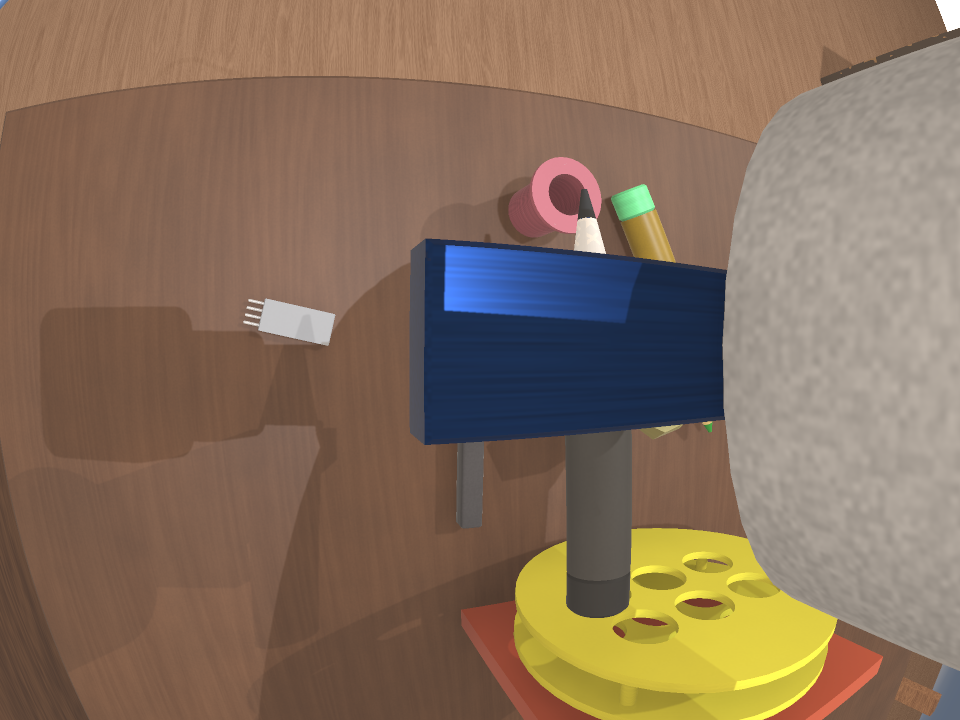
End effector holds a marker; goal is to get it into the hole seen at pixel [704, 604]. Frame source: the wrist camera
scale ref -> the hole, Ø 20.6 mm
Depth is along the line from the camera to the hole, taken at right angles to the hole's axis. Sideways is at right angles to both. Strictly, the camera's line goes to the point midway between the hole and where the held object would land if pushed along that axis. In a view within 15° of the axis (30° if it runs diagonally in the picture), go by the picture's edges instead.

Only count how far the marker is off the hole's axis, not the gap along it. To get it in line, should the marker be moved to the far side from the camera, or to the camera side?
To the far side from the camera, 30.8 mm.
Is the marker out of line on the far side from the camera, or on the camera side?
On the camera side, 30.8 mm.
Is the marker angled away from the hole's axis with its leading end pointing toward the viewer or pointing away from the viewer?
toward
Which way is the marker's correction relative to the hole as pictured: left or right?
Right
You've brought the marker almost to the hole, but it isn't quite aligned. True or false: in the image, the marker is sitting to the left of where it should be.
True
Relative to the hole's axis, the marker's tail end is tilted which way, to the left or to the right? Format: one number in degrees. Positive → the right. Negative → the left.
-4
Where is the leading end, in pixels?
(597, 606)
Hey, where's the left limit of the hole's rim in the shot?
(674, 602)
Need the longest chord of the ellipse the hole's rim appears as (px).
61
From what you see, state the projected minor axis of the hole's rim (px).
29
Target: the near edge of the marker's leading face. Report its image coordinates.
(592, 618)
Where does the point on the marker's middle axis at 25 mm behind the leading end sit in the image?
(599, 520)
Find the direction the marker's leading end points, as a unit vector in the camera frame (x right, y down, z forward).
[0.03, 1.00, -0.05]
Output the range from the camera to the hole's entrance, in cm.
17.7 cm
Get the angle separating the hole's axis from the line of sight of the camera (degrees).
62
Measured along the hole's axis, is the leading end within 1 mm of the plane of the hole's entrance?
no
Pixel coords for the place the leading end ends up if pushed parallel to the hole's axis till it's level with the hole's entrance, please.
(593, 645)
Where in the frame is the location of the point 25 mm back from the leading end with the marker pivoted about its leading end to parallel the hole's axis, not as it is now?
(604, 522)
